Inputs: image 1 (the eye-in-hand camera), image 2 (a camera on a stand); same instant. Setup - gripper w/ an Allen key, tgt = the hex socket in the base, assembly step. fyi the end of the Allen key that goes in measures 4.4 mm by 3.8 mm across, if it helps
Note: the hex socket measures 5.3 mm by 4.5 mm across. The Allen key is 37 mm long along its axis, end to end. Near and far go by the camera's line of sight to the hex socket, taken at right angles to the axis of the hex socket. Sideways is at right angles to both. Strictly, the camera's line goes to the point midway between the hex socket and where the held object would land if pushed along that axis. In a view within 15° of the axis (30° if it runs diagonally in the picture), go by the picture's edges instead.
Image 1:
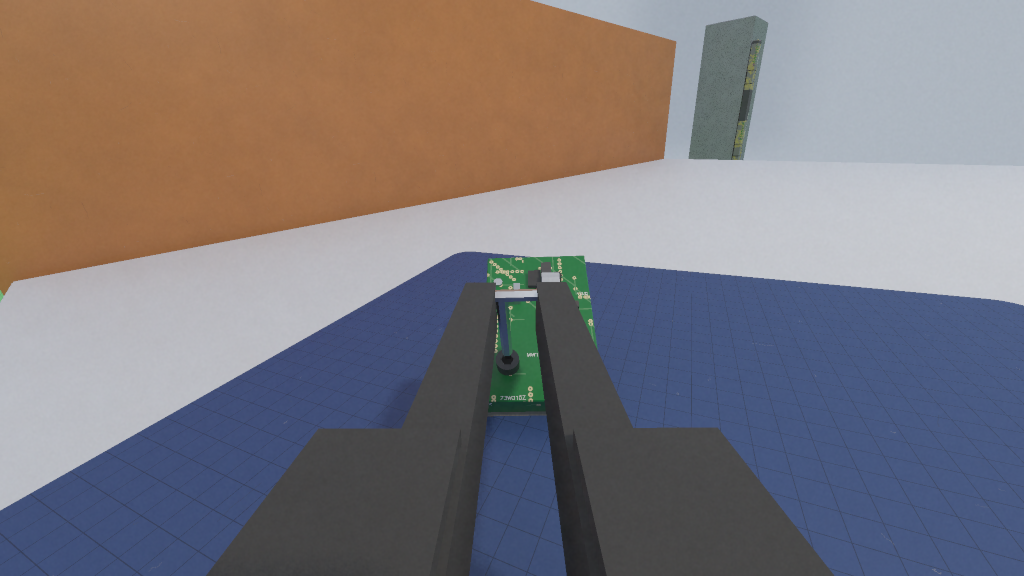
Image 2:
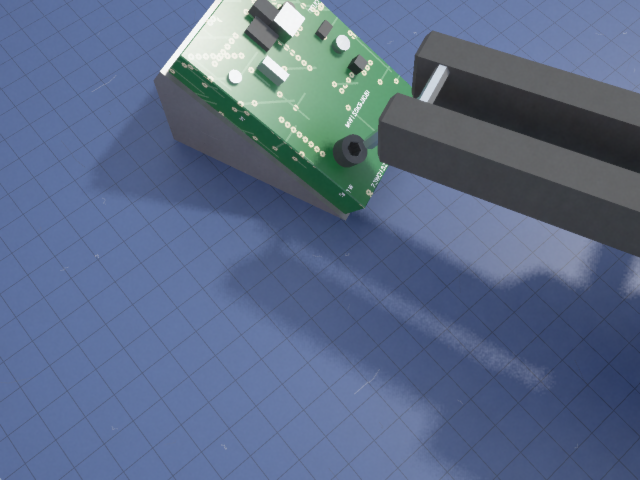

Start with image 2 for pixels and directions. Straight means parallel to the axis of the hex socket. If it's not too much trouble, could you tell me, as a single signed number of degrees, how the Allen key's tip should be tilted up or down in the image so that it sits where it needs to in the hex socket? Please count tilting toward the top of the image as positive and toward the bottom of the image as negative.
+6°
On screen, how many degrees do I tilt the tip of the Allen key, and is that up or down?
6°, up
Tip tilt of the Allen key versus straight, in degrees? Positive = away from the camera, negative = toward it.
+4°
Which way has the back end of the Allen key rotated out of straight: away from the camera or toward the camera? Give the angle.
Toward the camera, 4°
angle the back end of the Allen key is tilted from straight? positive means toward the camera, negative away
+4°
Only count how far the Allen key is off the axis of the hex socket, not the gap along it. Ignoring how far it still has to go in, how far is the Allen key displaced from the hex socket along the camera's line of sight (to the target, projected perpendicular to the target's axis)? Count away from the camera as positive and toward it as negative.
+0.7 mm
